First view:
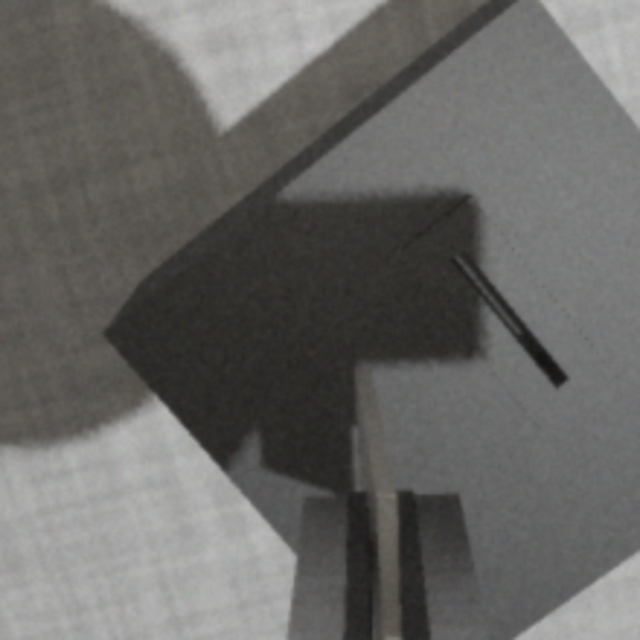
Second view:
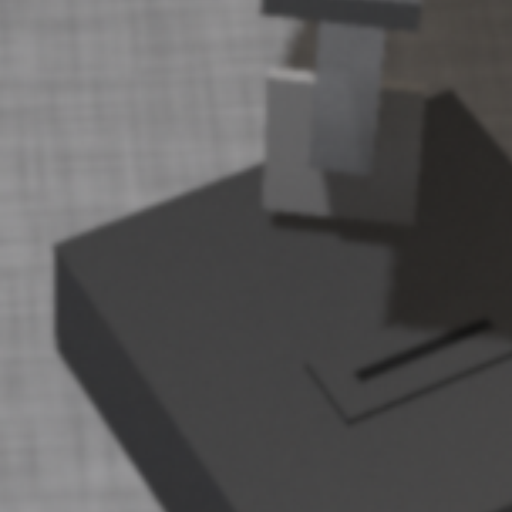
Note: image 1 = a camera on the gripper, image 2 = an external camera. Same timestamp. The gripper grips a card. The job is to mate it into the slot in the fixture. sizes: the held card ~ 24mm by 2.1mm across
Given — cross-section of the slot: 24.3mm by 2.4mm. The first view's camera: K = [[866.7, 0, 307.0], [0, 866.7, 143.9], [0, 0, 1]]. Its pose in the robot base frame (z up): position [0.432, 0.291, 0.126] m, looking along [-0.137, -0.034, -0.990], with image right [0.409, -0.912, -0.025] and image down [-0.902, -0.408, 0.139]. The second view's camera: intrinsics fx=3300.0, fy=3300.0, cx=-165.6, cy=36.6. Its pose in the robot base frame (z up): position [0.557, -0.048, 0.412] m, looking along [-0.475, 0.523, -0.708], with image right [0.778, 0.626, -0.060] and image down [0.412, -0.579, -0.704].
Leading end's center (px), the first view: (365, 449)
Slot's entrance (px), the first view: (510, 320)
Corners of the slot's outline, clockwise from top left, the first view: (450, 260), (464, 249), (570, 379), (556, 389)
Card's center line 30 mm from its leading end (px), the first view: (388, 592)
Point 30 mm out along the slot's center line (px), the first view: (569, 415)
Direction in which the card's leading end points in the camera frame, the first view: [-0.01, -0.15, 0.99]
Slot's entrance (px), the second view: (424, 349)
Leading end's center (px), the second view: (338, 212)
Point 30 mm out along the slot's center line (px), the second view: (437, 222)
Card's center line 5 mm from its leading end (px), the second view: (339, 192)
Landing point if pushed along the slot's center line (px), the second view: (336, 236)
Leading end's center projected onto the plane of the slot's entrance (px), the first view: (364, 430)
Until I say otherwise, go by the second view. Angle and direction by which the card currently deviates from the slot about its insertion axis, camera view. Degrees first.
36° clockwise
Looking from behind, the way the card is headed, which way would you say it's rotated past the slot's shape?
Clockwise.
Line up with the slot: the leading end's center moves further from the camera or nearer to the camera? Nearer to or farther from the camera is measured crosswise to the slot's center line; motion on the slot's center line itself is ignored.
Nearer
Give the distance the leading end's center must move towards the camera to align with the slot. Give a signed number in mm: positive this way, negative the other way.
21.7
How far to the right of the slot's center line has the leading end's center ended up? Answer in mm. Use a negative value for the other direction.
-15.2
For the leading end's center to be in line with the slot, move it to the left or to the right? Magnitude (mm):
Right, 15.2 mm
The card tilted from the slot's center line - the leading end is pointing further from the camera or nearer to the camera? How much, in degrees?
Further, 2°
